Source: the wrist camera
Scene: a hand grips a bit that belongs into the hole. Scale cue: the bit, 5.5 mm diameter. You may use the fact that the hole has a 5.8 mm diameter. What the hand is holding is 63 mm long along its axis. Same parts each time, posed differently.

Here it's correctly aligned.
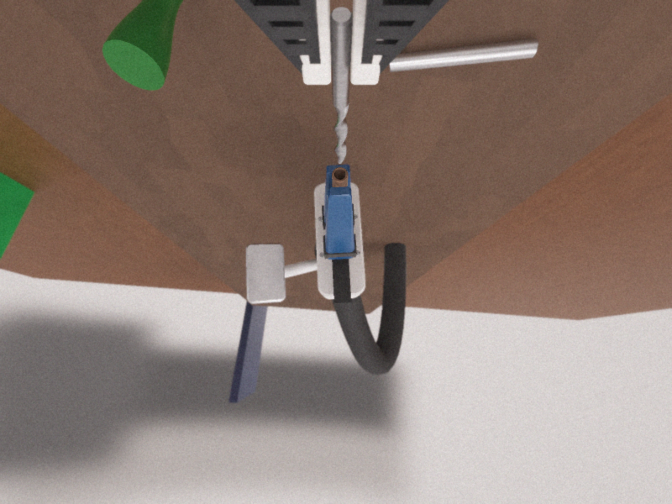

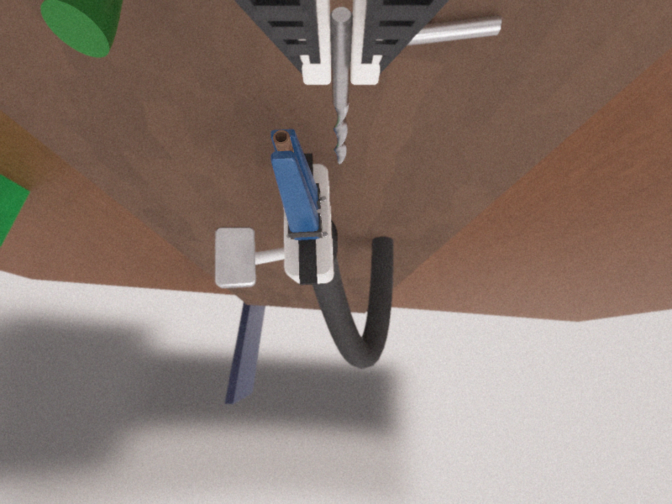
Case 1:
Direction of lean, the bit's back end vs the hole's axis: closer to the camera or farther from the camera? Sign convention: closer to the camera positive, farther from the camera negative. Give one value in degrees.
0.4

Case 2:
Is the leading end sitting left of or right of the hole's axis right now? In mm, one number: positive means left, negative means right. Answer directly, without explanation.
-26

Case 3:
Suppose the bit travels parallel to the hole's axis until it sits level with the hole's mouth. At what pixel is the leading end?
(340, 167)

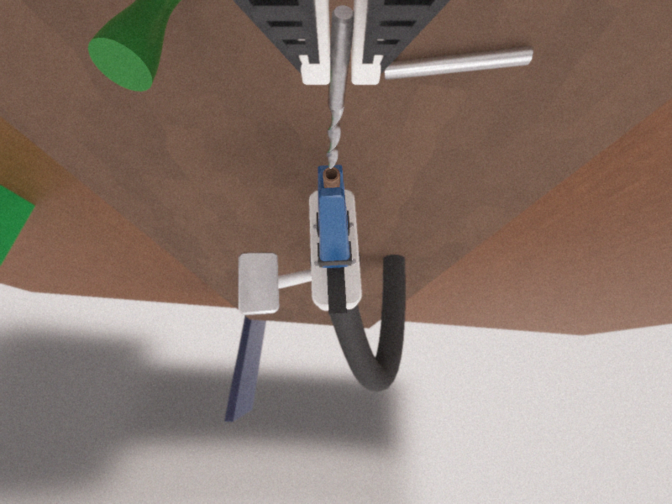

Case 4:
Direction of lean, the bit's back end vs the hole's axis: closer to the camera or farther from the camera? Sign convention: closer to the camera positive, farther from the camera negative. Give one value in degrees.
0.0

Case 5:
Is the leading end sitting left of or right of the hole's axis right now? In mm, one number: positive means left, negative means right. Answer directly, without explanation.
0

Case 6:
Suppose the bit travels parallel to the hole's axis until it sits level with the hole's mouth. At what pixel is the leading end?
(331, 174)

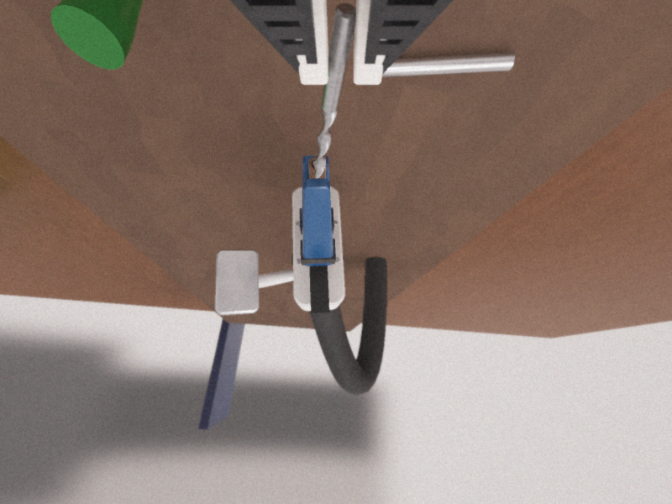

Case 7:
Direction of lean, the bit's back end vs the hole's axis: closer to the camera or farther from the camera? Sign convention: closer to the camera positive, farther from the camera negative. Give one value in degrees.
-6.0

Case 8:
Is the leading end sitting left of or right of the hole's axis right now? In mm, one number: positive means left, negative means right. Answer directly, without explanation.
0

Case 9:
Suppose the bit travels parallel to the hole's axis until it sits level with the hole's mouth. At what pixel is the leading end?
(317, 177)

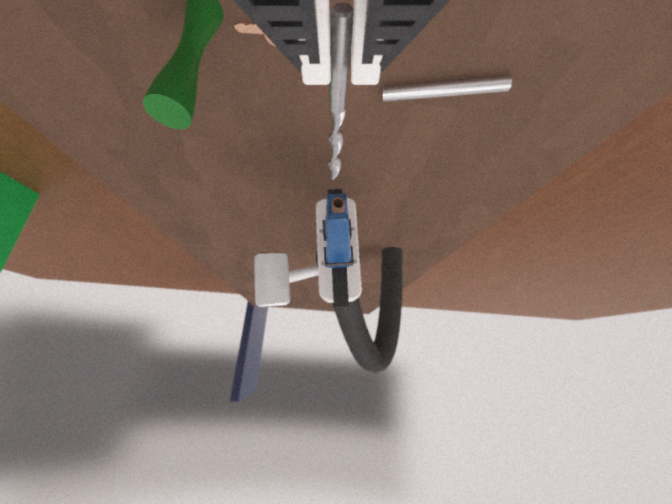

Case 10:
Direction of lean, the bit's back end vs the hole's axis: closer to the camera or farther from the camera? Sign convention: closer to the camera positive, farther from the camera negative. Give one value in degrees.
-9.8

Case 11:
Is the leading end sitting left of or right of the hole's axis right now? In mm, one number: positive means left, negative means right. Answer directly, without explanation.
2

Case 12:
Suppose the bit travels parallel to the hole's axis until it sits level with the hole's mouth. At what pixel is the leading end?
(335, 212)

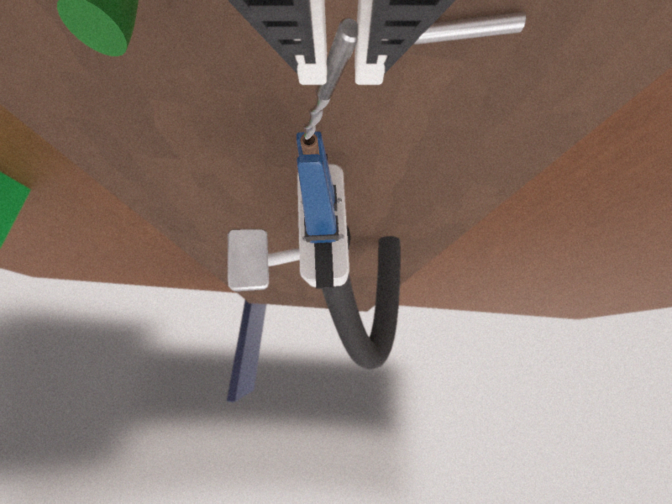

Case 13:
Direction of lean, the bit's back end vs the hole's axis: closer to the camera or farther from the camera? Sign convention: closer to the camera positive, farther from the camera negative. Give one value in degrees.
15.6

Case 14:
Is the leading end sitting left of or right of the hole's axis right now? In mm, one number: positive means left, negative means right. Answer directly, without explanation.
0

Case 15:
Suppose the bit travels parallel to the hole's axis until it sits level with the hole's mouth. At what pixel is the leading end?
(308, 142)
